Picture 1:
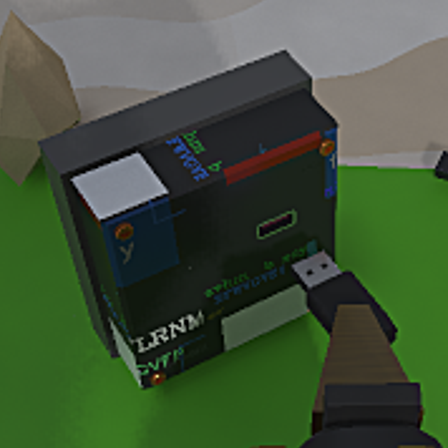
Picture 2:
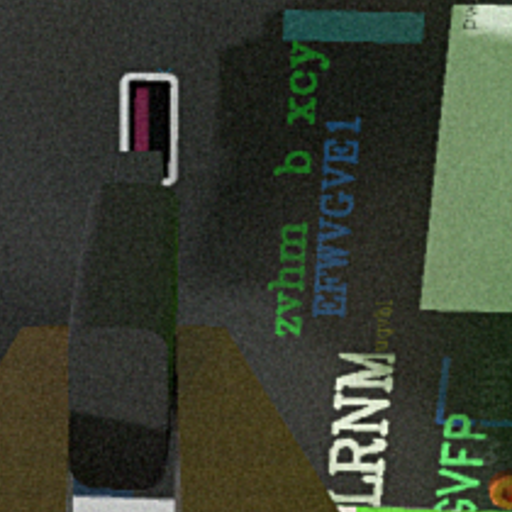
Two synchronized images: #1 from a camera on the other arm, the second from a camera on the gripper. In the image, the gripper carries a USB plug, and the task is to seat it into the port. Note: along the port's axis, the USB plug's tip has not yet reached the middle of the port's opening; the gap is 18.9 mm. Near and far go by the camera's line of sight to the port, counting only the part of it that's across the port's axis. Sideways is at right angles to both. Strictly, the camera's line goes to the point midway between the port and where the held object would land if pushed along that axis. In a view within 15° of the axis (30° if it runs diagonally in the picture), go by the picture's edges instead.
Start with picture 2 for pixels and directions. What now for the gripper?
It's lined up and straight, so guide it straight in.
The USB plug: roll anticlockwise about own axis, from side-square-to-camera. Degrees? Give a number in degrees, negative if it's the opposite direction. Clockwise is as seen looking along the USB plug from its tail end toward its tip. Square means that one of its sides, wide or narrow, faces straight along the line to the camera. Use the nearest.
5
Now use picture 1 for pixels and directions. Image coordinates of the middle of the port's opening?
[276, 224]
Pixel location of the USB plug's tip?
[307, 262]
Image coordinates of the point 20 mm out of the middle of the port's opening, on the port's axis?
[309, 264]
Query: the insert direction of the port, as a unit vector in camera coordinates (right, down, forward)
[-0.55, -0.69, 0.48]
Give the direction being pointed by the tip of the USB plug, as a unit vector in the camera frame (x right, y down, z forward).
[-0.54, -0.69, 0.48]
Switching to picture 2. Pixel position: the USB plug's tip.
[140, 202]
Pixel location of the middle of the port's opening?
[149, 130]
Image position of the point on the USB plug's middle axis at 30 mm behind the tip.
[123, 359]
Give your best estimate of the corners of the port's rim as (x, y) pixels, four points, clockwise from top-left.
[127, 79], [171, 80], [169, 179], [127, 178]
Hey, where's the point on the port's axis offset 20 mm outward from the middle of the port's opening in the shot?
[140, 207]
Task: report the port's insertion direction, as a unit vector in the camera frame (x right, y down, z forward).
[0.05, -0.45, 0.89]
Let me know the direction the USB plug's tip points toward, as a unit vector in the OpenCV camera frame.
[0.05, -0.45, 0.89]
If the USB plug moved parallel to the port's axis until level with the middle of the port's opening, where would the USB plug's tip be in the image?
[148, 130]
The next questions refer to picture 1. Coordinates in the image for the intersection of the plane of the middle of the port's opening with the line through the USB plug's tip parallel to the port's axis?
[276, 224]
